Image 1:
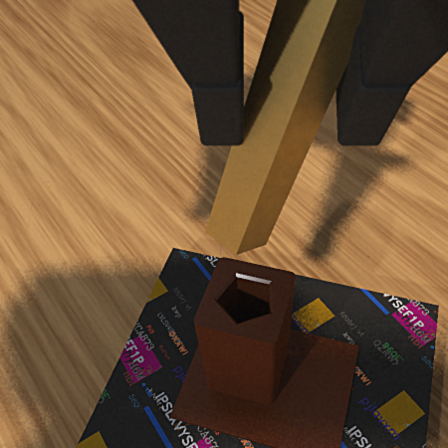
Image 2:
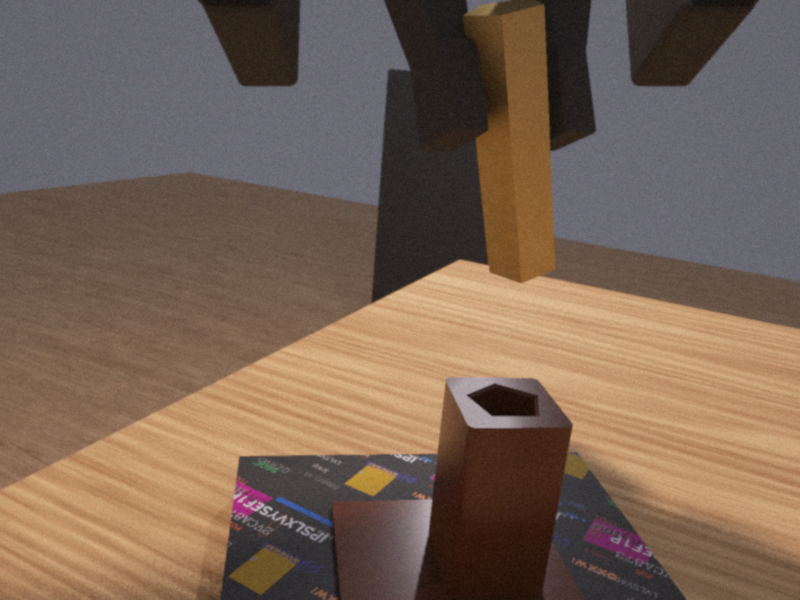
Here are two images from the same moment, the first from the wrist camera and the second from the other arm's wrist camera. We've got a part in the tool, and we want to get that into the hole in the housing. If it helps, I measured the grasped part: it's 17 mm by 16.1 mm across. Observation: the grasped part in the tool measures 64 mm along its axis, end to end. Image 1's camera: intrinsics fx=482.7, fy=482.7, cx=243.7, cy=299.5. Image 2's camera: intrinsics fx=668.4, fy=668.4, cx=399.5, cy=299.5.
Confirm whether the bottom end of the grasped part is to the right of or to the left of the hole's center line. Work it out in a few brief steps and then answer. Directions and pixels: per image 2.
Bottom at [522, 265], hole at [505, 400]
Gap along the axis ≈ 37.7 mm
Pushed straight in, it lands at [503, 394]
Its miss has a component of 3.1 px to the left
Scale that way ≈ 3.63 px/mm
Offset = 3.1 / 3.63 = 0.9 mm
So: Left
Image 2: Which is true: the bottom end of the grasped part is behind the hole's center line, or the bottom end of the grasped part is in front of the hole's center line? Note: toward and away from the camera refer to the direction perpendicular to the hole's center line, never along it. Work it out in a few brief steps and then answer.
Image 2: bottom at [522, 265], hole at [505, 400]
Image 1: bottom at [235, 231], hole at [246, 297]
Let g be the gap along the axis, d the offset away from image 2's camera, and s the offset to the right in image 2
s ≈ -0.9 mm
In image 2 it looks 35.7 mm out along the axis: 0.9 g + 0.43 d = 35.7
In image 1 it looks 17.9 mm out along the axis: 0.56 g - 0.64 d + 0.53 s = 17.9
Solving: g = 37.6 mm, d = 4.2 mm
So: Behind
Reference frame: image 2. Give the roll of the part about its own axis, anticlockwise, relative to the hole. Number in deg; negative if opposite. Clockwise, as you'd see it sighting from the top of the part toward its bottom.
+17
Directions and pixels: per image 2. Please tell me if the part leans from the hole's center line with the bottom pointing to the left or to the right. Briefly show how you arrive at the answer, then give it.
Bottom at [522, 265]
50 mm back along its center line: [508, 74]
If it were straight, that would be at [550, 66]
The difference has a component of 39.2 px to the left
At about 4.34 px/mm, that's 39.2 / 4.34 = 9.0 mm
Its top leans asin(9.0 / 50) = 10° that way, so its bottom points to the right
So: Right
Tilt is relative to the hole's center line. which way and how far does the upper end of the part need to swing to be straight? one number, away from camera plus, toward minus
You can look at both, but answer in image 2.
+16°
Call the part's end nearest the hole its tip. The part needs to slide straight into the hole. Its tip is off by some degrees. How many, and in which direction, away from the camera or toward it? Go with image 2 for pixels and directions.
16 degrees, away from the camera.
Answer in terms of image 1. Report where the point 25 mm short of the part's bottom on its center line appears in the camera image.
[264, 154]
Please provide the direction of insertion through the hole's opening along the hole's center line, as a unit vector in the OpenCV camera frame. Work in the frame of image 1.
[0.03, 0.55, 0.83]
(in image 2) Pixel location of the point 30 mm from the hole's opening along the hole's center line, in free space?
[520, 298]
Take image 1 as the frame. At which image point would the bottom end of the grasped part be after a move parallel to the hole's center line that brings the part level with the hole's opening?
[240, 306]
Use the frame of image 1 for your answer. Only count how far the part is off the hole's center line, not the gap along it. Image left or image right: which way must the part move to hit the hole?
Image right
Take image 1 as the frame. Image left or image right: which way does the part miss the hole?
Image left
